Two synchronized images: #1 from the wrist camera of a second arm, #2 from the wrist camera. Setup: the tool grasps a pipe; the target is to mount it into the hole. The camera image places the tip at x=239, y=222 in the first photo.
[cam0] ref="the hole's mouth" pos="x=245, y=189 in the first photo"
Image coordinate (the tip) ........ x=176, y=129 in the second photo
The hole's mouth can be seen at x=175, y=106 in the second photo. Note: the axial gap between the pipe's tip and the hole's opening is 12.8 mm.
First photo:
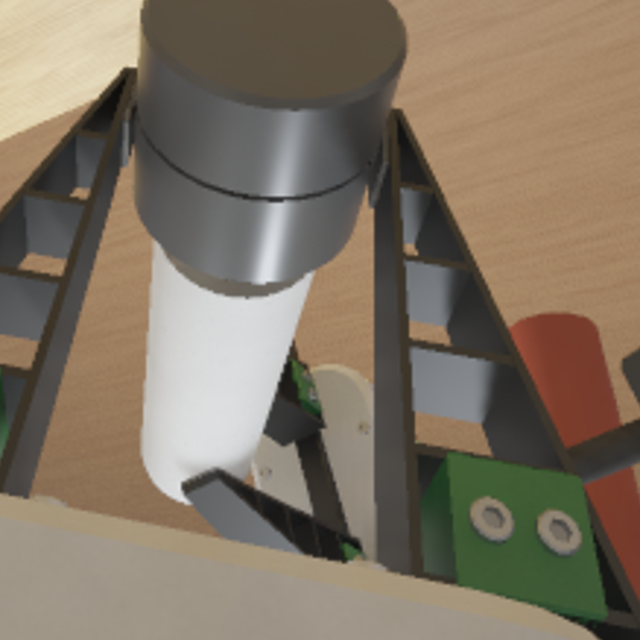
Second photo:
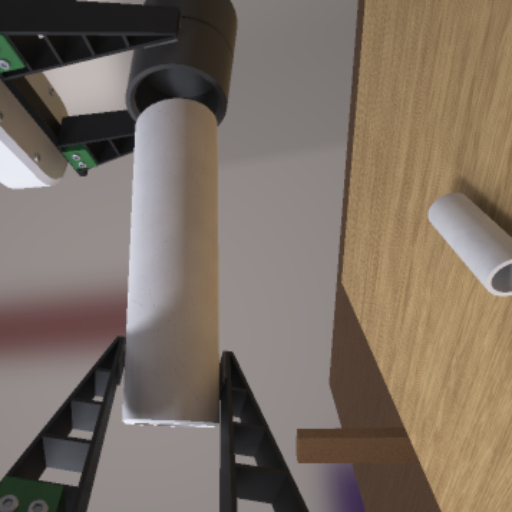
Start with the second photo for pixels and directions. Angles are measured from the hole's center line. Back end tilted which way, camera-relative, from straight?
Toward the camera.

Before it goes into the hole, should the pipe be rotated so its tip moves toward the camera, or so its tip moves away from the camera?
It should be rotated so its tip moves toward the camera.

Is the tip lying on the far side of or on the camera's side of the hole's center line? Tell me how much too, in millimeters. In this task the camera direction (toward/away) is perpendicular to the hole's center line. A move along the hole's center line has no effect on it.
Camera's side, 0.8 mm

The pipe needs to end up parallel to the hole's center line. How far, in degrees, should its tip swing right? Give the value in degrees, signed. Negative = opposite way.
6

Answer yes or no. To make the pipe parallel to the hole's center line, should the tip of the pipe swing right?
Yes
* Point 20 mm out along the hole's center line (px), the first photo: x=234, y=250
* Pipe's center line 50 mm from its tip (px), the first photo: x=219, y=328
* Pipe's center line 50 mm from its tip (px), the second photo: x=174, y=229
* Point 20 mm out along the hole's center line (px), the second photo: x=169, y=144
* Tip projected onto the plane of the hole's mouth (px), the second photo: x=179, y=105
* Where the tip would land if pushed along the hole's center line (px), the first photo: x=246, y=182

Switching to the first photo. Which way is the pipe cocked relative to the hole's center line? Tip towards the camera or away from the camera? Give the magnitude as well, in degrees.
Towards, 7 deg

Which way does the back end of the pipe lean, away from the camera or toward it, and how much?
Away from the camera, 7 degrees.
